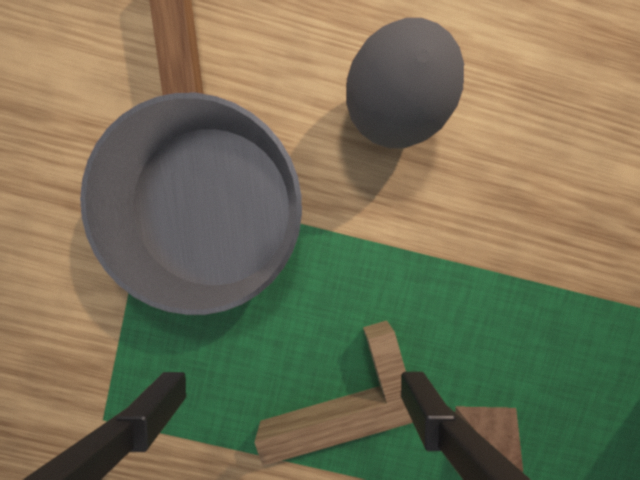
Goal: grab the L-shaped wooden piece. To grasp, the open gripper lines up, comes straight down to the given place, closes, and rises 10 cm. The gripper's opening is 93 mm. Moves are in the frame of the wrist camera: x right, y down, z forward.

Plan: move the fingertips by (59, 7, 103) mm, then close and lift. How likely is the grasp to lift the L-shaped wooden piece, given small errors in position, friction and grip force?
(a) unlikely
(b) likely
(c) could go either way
c
